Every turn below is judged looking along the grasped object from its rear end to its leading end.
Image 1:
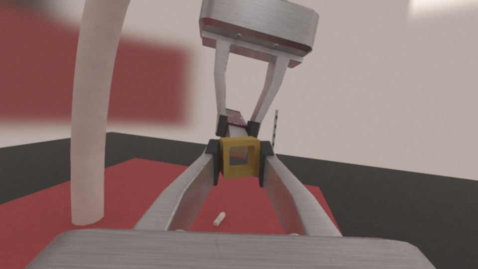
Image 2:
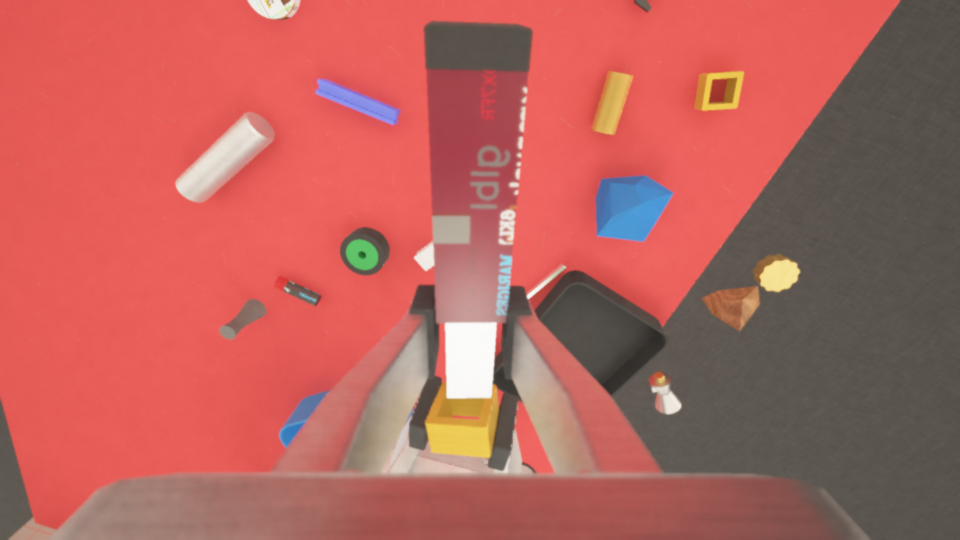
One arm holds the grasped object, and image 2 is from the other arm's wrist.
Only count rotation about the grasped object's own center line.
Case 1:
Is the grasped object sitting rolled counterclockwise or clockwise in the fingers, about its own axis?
counterclockwise
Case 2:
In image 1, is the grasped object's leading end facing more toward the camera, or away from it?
away
